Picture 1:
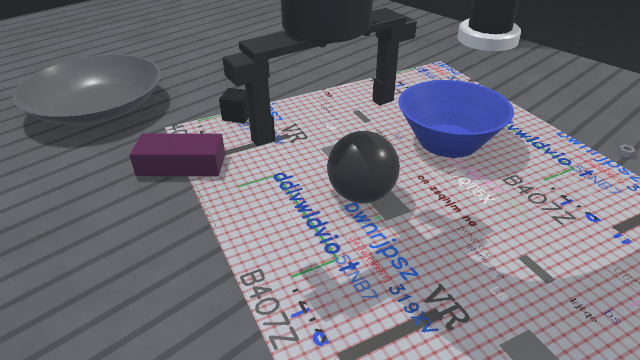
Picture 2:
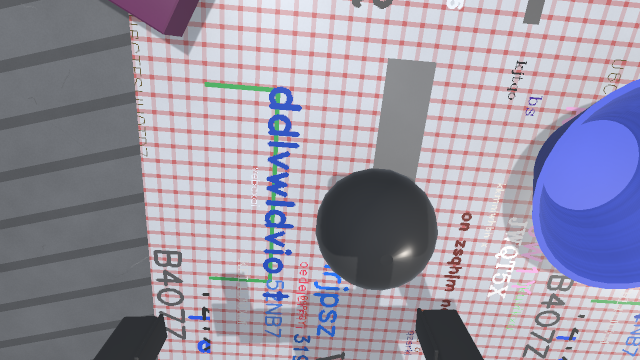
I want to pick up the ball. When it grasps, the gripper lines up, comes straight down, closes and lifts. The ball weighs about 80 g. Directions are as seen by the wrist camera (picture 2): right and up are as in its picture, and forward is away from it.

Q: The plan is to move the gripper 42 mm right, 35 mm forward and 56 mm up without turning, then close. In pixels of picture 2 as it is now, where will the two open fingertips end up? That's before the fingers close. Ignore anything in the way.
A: (286, 174) and (484, 170)

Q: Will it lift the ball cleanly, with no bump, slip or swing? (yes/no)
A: no

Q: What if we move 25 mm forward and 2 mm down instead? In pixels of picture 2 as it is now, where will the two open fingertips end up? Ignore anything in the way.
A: (189, 306) and (401, 301)

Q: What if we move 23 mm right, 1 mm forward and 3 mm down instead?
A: (226, 331) and (475, 325)

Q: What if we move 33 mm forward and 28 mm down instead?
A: (197, 357) and (397, 352)

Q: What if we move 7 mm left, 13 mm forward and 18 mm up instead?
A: (161, 268) and (389, 263)

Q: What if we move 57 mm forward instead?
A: (212, 281) and (387, 277)

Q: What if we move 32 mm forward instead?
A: (195, 297) and (397, 292)

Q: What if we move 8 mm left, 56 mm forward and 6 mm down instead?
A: (196, 292) and (372, 288)
